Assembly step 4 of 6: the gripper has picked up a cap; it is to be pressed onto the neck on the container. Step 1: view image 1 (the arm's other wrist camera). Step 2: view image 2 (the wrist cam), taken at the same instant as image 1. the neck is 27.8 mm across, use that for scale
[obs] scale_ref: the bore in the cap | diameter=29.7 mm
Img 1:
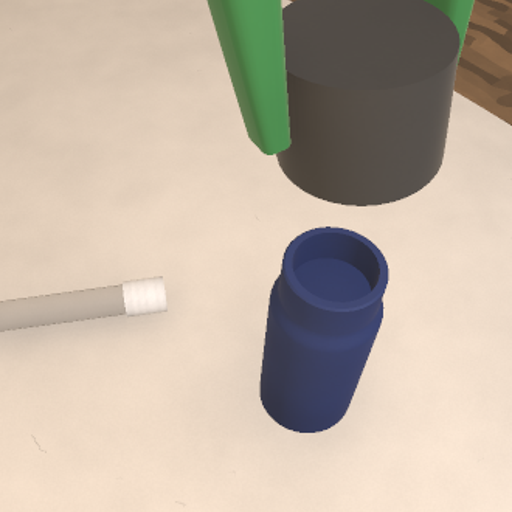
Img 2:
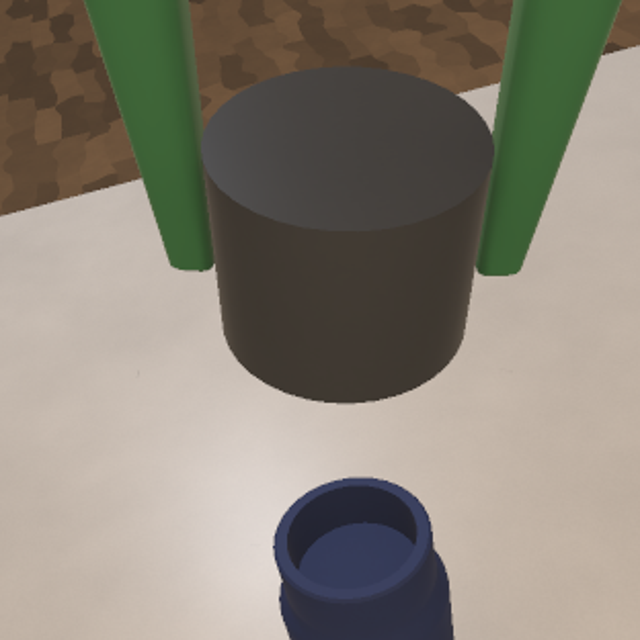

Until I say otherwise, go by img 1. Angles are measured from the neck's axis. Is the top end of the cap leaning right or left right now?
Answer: Left

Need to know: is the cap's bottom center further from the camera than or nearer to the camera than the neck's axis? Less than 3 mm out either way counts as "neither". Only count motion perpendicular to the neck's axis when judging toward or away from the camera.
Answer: Nearer

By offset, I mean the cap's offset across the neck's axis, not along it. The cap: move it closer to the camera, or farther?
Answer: Farther

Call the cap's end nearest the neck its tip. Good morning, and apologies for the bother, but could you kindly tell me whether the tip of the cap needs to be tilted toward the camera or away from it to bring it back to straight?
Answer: Toward

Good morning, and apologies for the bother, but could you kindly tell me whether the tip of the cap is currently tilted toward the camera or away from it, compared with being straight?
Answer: Away
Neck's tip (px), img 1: (336, 265)
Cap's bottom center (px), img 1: (359, 145)
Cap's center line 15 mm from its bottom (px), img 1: (361, 84)
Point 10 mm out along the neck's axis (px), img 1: (342, 240)
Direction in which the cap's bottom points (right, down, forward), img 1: [0.00, 0.60, 0.80]
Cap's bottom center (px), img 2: (343, 315)
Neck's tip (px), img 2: (351, 534)
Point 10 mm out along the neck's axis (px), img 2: (343, 497)
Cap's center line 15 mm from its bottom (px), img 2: (345, 224)
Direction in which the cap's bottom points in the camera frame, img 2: [0.00, 0.60, 0.80]
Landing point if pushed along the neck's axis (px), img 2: (379, 519)
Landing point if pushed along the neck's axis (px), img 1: (327, 281)
